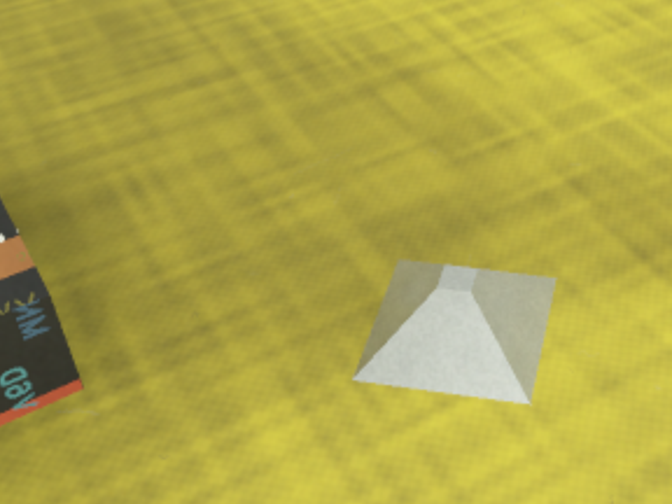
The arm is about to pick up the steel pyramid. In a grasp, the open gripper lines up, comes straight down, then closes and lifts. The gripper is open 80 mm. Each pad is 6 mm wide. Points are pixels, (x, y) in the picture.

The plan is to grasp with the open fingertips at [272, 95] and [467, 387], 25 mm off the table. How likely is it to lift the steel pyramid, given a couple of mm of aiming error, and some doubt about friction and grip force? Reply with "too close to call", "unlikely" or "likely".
unlikely
